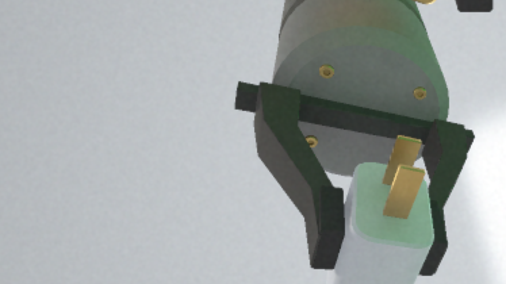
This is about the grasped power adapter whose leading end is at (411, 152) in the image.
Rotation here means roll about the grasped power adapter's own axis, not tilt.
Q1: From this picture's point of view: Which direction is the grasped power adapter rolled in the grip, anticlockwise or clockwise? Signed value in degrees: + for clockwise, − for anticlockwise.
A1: 5
